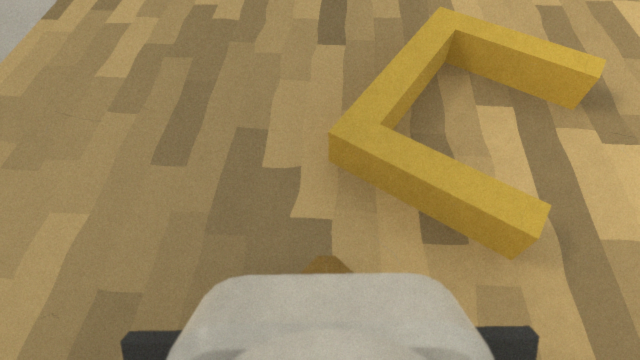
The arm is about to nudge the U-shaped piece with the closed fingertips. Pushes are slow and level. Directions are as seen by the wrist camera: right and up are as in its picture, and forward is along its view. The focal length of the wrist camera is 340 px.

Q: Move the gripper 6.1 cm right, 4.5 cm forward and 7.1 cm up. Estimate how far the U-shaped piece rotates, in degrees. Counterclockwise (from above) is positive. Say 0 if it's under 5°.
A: 0

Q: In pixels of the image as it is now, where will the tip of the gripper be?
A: (427, 128)

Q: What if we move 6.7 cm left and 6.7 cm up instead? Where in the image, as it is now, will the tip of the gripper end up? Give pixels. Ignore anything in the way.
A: (180, 122)
